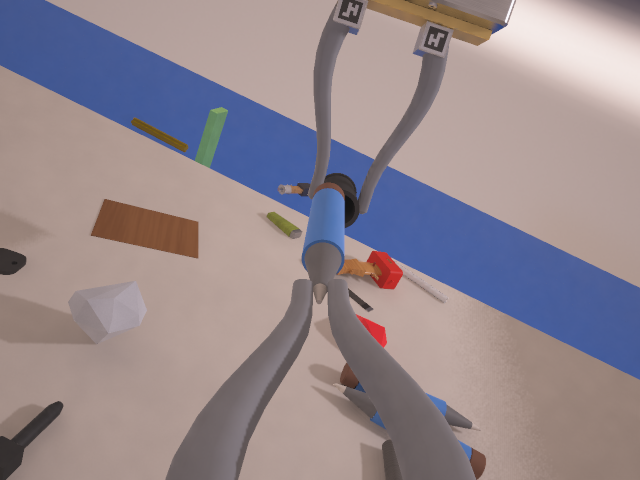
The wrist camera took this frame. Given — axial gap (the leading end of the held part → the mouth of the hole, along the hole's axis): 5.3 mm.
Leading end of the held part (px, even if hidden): (328, 197)
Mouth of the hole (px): (339, 209)
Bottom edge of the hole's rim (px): (338, 224)
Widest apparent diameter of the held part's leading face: 28 px
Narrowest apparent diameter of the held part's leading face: 26 px
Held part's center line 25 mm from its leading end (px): (327, 212)
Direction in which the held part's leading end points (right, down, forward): [0.05, -0.41, 0.91]
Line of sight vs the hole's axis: 16°
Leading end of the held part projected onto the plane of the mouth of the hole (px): (328, 195)
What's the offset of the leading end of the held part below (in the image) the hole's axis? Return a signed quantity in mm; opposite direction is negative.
-9.2
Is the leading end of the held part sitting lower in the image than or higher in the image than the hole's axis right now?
Higher
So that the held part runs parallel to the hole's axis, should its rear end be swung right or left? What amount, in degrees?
Right, 3°
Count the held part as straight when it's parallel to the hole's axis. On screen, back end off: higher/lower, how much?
Lower, 5°
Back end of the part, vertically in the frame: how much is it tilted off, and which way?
5°, down
